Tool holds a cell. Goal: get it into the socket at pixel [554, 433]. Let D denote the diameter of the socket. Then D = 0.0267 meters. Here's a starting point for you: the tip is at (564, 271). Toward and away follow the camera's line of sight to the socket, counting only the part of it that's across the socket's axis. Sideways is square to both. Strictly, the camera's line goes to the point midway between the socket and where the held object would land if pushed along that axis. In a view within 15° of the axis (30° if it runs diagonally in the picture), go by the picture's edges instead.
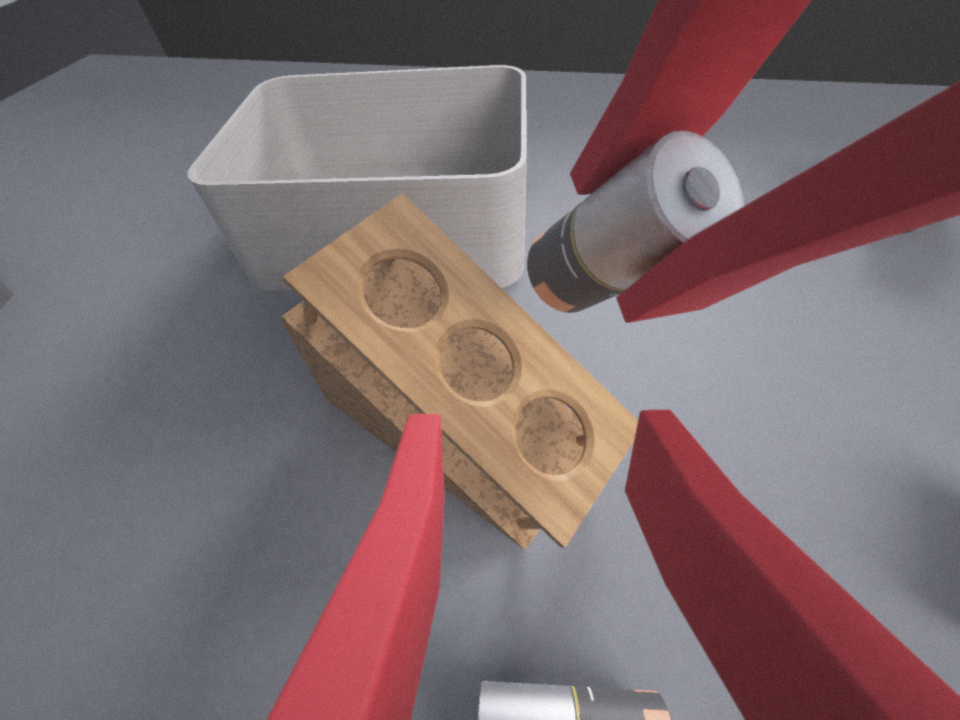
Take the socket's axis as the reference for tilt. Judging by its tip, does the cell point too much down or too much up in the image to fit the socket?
up
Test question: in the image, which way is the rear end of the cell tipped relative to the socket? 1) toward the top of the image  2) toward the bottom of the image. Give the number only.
2
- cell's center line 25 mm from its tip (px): (618, 238)
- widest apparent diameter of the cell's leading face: 86 px
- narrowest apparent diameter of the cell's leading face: 70 px
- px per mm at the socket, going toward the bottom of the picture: 3.0
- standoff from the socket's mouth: 29.5 mm
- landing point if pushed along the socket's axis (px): (524, 312)
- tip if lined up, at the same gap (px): (604, 414)
